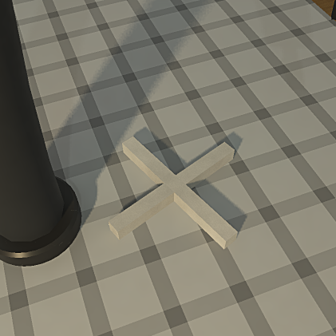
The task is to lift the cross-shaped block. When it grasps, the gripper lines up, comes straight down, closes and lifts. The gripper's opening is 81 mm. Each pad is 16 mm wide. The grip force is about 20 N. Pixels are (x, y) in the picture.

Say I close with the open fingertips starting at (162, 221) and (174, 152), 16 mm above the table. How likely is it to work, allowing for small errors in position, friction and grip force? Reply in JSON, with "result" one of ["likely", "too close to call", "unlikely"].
{"result": "too close to call"}
